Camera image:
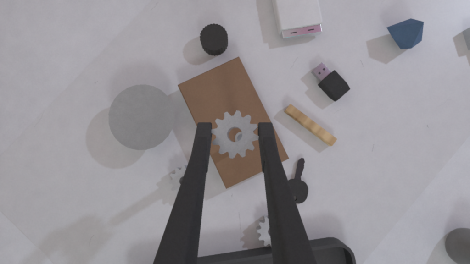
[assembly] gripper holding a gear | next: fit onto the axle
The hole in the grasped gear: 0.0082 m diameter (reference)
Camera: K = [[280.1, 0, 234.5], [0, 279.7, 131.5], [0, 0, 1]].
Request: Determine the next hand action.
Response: Tilt the gear's top 4° right and 2° toward the top of the picture, pivoting on its bottom. Move the gear 3.3 mm right and 1.3 mm toward the bottom of the picture. Then guide it straight on.
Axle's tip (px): (241, 138)
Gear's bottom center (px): (236, 135)
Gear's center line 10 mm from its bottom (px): (234, 134)

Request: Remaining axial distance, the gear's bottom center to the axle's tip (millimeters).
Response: Hard to tell from nearly end-on: about 1 to 19 mm. A side view would help.
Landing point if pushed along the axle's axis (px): (236, 136)
